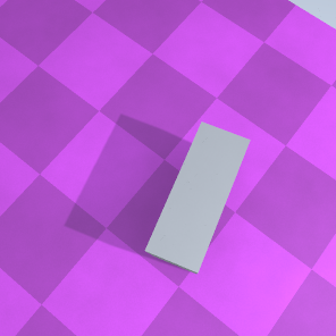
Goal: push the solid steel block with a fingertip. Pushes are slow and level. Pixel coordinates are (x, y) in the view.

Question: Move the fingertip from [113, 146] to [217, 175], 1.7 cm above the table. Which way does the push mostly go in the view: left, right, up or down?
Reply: right

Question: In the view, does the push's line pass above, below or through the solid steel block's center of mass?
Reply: Above it

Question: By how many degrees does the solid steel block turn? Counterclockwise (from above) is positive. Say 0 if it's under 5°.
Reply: -32
